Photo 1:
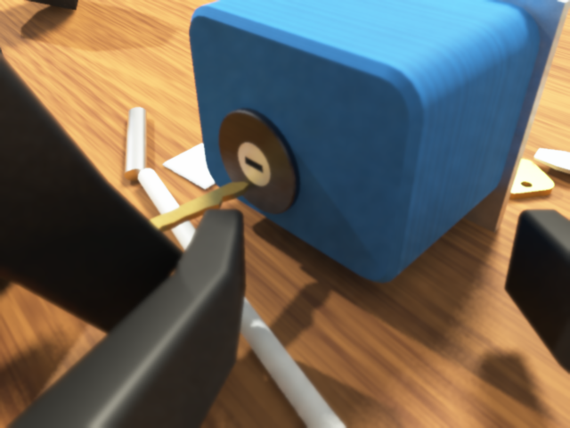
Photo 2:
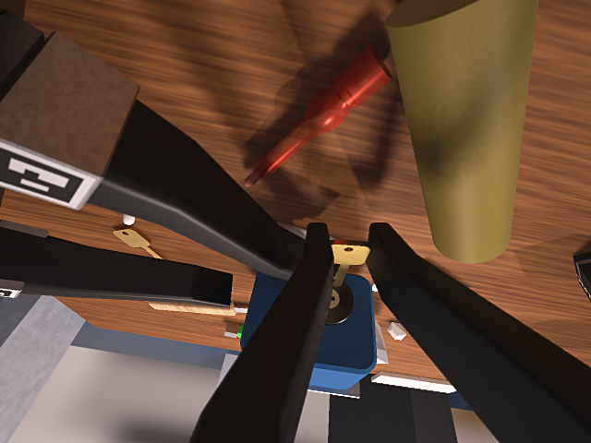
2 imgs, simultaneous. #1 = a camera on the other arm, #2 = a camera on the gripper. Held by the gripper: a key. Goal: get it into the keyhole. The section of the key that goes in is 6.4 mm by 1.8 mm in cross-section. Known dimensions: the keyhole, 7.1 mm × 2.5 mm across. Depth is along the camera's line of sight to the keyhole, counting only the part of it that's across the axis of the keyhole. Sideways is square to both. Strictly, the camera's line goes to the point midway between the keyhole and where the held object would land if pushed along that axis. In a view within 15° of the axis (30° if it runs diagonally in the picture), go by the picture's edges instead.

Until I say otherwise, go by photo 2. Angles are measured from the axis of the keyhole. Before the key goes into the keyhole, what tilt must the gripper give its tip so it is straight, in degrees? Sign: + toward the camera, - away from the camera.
+7°
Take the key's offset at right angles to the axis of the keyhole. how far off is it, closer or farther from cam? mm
farther, 9 mm
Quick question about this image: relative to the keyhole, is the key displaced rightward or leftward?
It's displaced rightward.
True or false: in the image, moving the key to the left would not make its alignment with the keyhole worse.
True
